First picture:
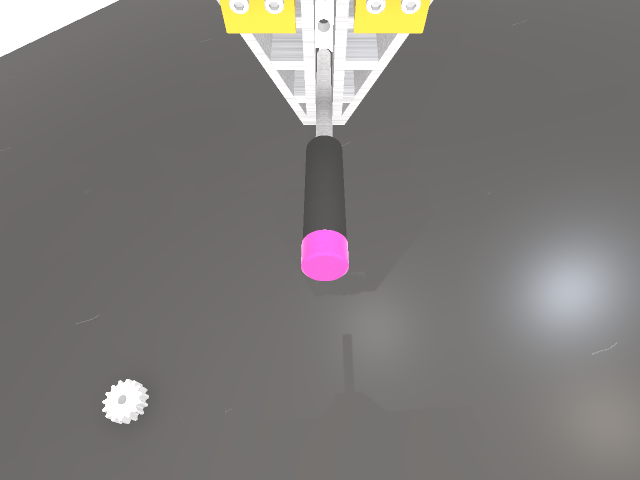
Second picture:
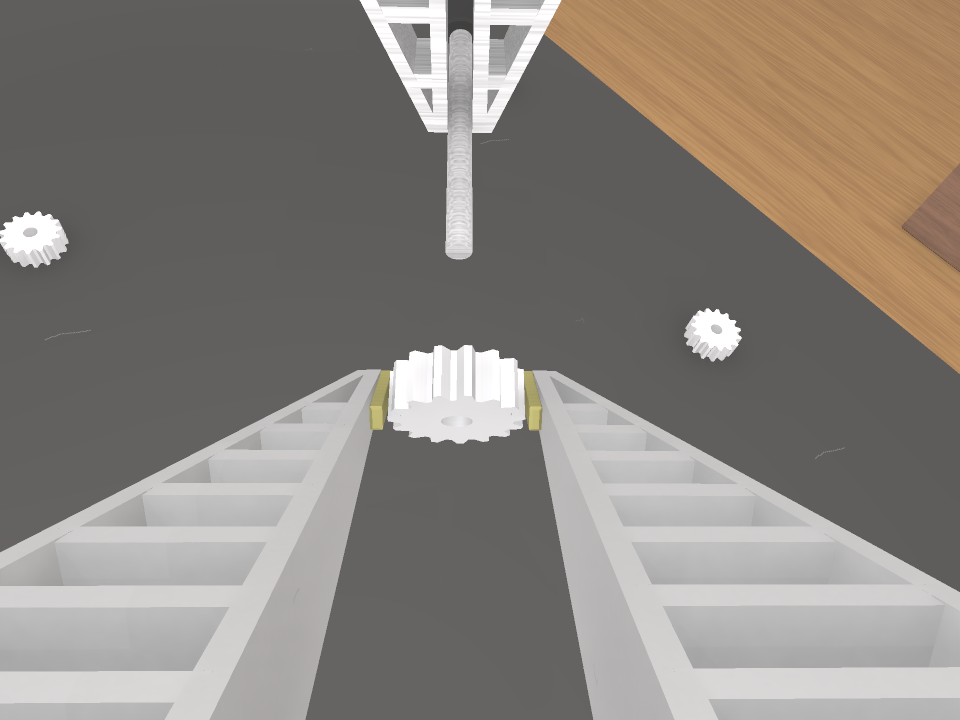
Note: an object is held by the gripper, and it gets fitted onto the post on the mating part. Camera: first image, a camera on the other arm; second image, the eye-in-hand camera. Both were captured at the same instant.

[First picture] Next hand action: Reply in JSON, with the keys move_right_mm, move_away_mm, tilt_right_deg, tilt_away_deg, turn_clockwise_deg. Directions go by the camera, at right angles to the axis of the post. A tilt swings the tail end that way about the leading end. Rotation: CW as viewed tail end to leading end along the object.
{"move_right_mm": -0.1, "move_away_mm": 0.0, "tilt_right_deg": 0, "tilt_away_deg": 0, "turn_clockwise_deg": 0}
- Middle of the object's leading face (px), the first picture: (323, 25)
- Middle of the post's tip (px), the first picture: (323, 55)
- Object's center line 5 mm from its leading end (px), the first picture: (323, 20)
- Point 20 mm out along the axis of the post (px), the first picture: (323, 32)
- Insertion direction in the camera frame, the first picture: [0.00, 0.76, -0.65]
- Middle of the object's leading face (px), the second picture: (457, 374)
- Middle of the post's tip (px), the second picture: (458, 252)
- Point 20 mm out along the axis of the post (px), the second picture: (458, 342)
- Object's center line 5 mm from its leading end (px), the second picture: (457, 400)
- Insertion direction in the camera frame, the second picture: [-0.01, -0.90, 0.43]
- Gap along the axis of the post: 26.5 mm
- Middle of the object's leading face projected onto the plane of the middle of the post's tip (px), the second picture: (458, 252)
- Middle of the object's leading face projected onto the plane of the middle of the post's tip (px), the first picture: (323, 55)

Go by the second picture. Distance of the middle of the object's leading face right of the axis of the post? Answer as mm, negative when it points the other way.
-0.1

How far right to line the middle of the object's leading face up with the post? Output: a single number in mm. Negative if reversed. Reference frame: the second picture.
0.1
